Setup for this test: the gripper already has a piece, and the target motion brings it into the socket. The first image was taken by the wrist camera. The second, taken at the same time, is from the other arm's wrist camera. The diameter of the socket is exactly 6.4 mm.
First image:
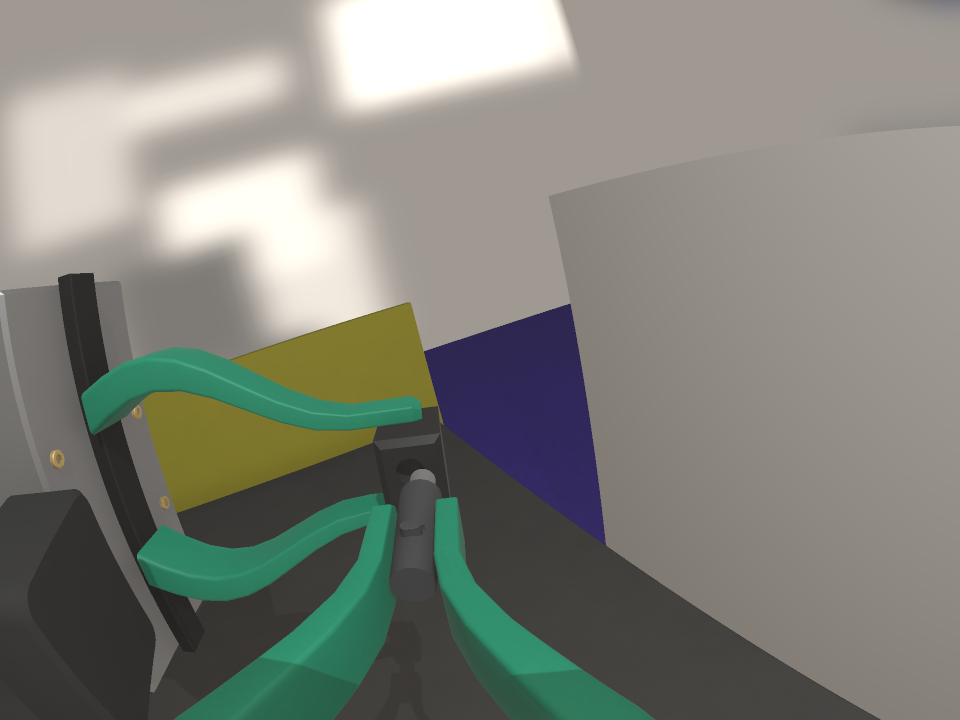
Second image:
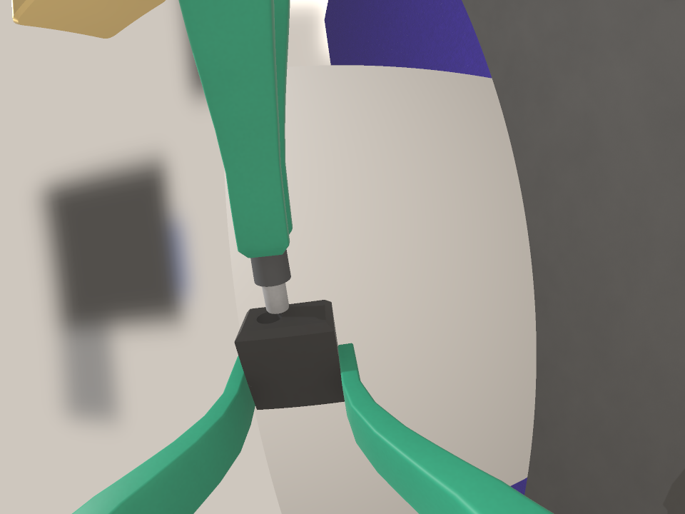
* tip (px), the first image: (422, 479)
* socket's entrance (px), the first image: (410, 471)
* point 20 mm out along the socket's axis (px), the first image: (407, 516)
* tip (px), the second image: (277, 308)
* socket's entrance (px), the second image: (269, 317)
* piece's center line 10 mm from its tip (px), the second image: (271, 270)
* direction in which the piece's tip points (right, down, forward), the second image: [0.07, 0.94, 0.34]
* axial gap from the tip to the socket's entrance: 0.9 mm
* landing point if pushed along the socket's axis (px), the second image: (278, 311)
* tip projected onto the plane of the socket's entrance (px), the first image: (422, 477)
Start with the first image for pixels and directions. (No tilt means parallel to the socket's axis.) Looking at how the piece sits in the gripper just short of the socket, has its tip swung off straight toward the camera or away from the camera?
Its tip has swung 2.7° toward the camera.
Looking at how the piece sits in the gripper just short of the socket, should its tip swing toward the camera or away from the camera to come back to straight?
Its tip should swing 2.7° away from the camera.
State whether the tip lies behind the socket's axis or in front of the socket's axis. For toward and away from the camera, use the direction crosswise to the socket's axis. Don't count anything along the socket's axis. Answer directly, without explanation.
behind
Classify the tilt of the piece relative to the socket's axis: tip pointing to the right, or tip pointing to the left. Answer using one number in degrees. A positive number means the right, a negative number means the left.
2.4
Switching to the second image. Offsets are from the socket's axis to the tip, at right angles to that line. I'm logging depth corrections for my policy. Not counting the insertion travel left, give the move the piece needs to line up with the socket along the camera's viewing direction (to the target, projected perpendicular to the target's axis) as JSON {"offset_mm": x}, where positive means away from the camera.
{"offset_mm": -2.1}
